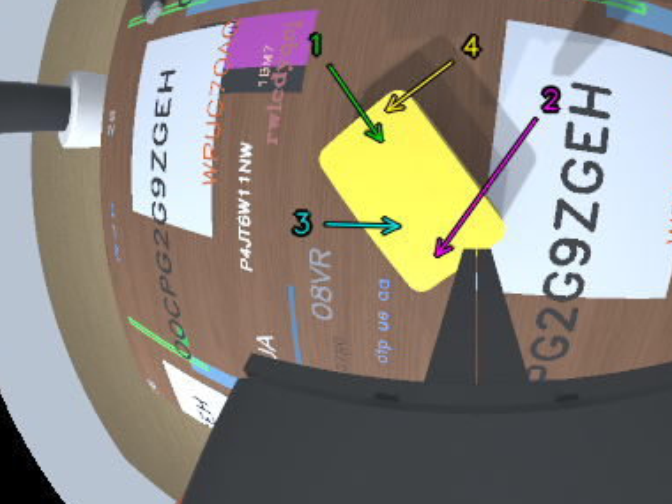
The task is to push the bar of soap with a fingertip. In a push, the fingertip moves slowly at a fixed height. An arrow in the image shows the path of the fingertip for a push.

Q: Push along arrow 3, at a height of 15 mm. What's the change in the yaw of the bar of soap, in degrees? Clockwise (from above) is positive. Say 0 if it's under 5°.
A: -19
